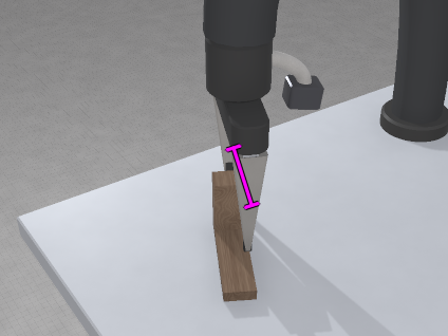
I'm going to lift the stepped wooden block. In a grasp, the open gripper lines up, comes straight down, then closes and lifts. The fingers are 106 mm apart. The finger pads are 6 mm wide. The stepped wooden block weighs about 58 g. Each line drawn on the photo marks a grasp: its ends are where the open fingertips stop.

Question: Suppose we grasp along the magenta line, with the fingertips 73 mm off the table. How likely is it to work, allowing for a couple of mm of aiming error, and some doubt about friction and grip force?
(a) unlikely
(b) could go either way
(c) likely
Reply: a
